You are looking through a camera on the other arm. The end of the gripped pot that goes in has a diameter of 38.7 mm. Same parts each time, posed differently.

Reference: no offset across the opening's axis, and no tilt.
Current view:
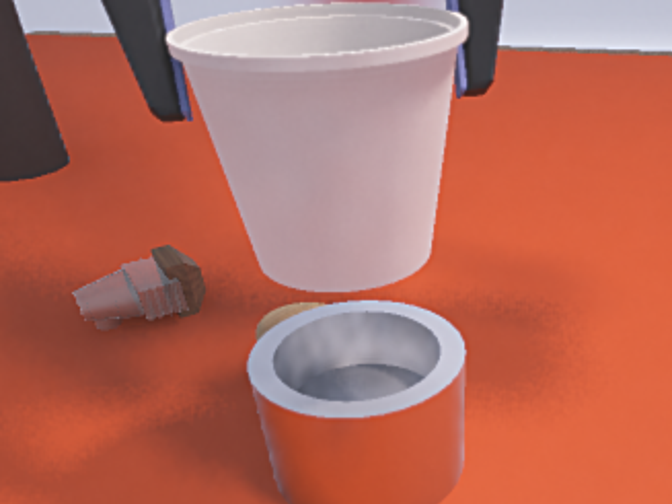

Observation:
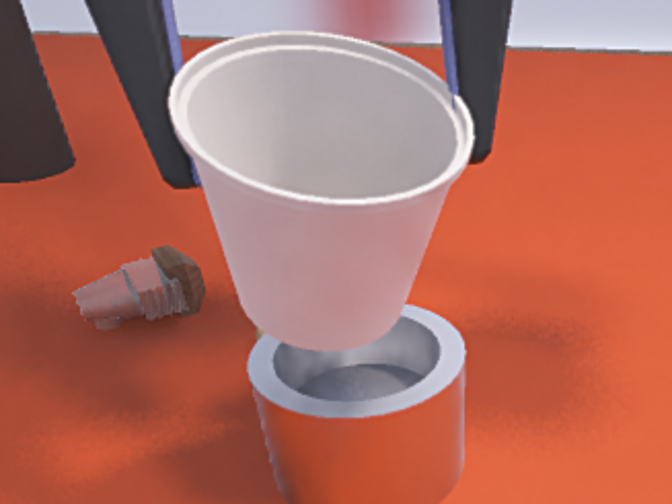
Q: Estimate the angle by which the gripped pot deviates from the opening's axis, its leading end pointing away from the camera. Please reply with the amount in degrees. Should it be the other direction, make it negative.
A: 16.5

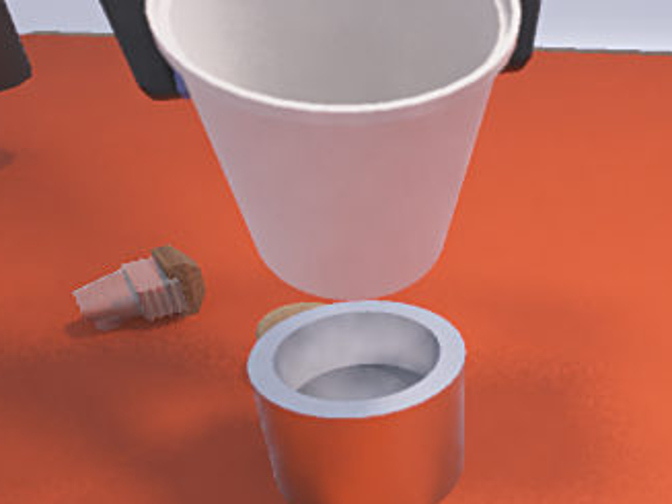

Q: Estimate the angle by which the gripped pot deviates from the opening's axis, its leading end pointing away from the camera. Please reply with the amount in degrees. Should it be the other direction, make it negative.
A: 20.1

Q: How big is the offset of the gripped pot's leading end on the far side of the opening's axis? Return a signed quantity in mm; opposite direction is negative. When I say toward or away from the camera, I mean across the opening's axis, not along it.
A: -12

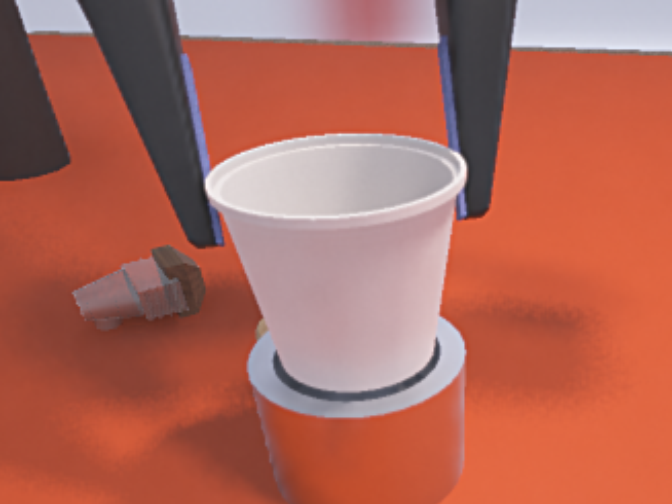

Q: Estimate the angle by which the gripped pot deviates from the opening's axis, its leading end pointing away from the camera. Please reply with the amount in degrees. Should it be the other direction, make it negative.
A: -0.7

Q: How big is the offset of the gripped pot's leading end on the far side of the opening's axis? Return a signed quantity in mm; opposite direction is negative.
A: 0

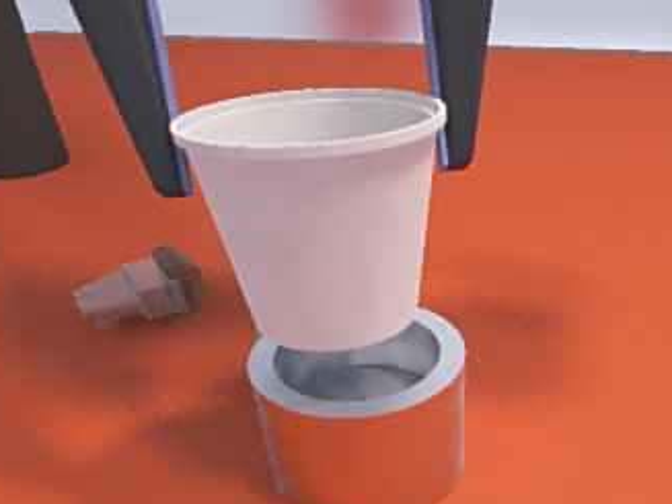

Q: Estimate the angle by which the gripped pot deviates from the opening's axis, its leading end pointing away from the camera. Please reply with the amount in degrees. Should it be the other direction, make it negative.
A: -3.3

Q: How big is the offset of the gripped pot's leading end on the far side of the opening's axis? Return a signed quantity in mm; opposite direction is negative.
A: 0

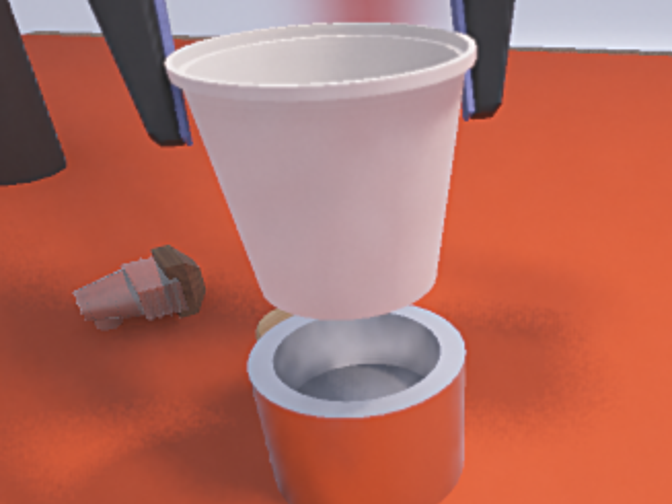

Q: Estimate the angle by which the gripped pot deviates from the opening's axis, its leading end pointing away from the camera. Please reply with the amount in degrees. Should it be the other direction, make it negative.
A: 0.0

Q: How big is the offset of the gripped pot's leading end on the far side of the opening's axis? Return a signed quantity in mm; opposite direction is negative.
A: -7

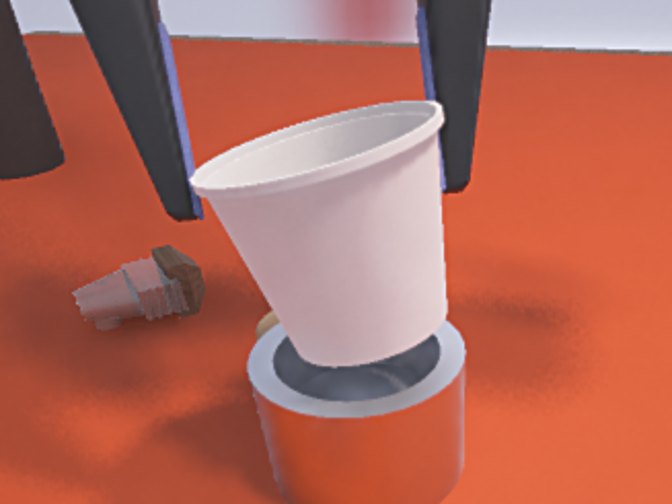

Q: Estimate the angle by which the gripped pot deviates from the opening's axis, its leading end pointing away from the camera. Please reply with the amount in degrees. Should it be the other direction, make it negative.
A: -5.2

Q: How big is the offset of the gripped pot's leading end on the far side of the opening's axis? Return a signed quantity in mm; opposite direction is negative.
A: 1

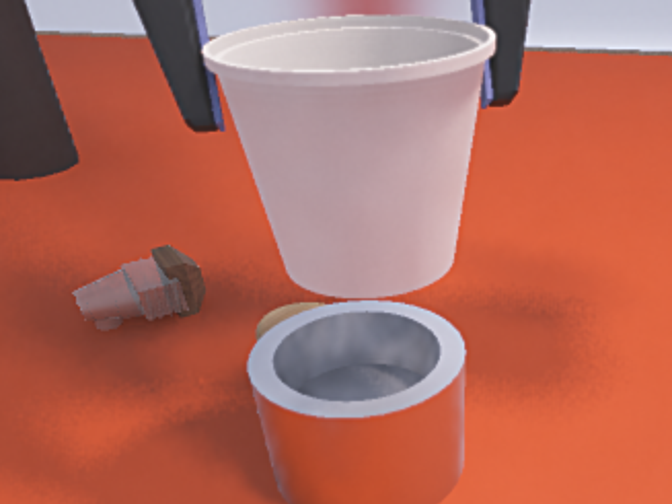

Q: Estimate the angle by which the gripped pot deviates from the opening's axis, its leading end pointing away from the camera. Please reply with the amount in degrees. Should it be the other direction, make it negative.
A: 0.0

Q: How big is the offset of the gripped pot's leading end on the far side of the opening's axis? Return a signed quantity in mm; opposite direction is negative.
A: 1
